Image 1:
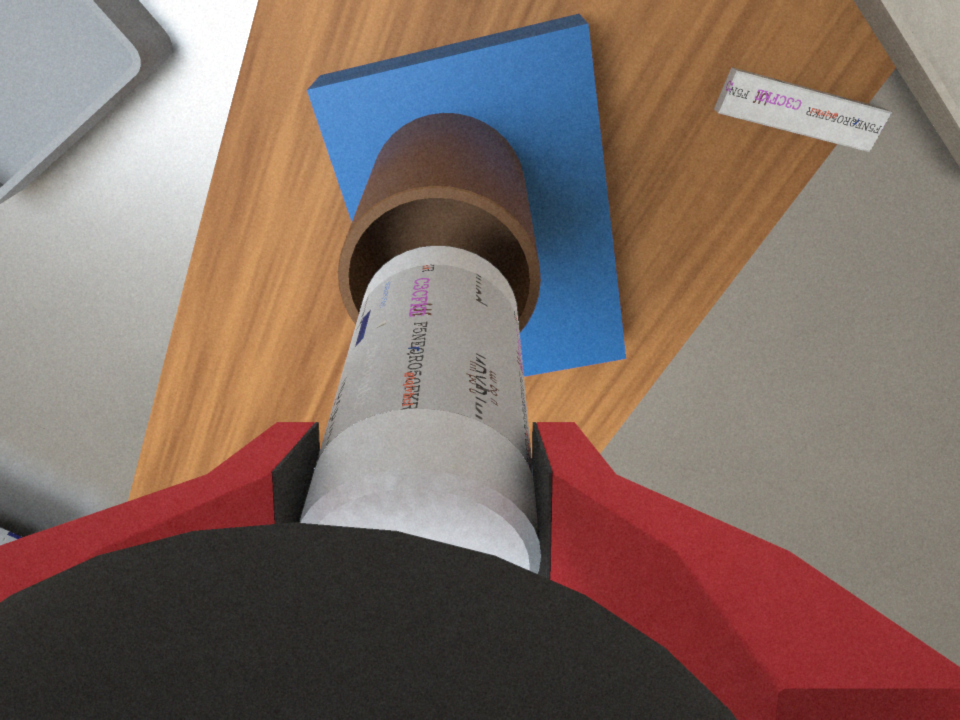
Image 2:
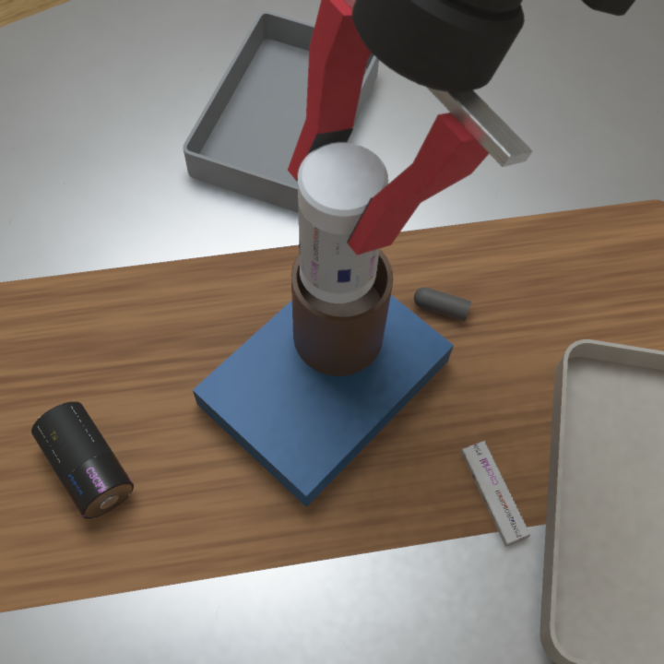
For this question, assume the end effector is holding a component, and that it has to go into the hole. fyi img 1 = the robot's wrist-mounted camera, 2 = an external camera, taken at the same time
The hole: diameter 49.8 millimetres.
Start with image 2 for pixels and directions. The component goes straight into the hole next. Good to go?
Yes. It's lined up and straight, so push it straight in.
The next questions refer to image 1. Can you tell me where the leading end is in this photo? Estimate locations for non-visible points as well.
(440, 313)
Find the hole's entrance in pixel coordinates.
(439, 284)
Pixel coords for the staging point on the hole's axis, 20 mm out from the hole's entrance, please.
(435, 322)
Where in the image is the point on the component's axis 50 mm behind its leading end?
(429, 435)
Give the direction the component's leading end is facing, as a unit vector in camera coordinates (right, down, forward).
[0.00, -0.56, 0.83]
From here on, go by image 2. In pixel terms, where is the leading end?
(337, 271)
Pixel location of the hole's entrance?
(342, 276)
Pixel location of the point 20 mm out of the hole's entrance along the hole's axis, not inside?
(343, 257)
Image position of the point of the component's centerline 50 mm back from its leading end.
(340, 218)
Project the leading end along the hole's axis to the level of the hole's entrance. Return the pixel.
(337, 280)
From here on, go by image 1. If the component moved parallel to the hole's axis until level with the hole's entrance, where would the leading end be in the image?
(441, 296)
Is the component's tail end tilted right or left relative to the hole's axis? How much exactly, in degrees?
0 deg
